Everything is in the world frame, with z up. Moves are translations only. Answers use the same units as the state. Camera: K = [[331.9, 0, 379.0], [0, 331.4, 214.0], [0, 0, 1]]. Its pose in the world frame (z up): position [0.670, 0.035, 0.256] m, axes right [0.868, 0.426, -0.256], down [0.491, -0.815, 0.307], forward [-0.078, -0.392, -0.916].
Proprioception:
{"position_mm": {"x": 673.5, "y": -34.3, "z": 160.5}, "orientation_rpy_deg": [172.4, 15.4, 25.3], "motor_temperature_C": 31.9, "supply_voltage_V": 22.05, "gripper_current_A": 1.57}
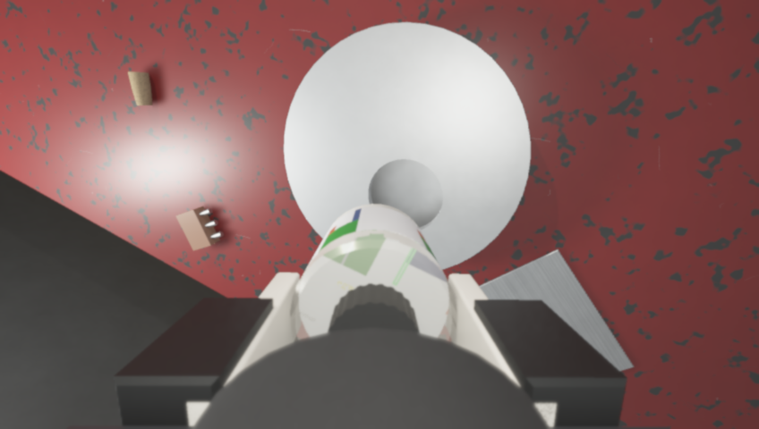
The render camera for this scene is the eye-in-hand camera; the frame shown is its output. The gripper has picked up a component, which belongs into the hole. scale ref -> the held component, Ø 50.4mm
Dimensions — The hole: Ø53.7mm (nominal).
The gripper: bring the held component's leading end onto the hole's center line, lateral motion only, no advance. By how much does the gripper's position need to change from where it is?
{"x": -3.6, "y": 6.3, "z": 0.0}
